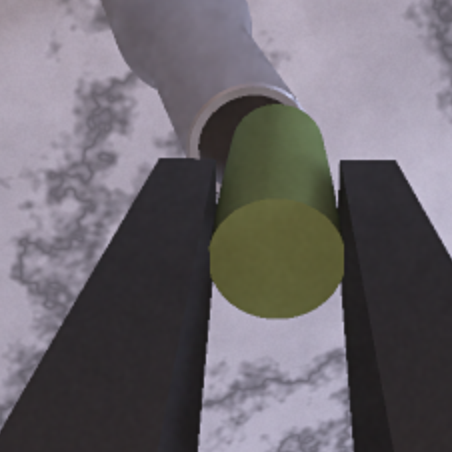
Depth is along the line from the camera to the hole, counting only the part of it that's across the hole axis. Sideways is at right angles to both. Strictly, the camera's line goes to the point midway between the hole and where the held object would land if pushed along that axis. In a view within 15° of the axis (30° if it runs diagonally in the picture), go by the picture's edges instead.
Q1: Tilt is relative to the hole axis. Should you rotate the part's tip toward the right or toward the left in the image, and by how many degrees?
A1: Toward the left, 12°
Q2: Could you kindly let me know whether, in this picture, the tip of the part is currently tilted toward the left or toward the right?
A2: The tip is tilted toward the right.
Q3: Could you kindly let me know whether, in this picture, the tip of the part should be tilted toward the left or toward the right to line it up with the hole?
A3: The tip should be tilted toward the left.
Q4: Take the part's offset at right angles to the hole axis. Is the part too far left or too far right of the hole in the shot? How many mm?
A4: Right, 3 mm
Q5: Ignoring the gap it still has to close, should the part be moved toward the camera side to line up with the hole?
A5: No
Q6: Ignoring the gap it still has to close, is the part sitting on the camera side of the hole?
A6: Yes
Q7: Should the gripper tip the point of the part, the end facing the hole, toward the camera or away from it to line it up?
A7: Toward the camera
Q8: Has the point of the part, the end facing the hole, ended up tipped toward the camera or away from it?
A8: Away from it
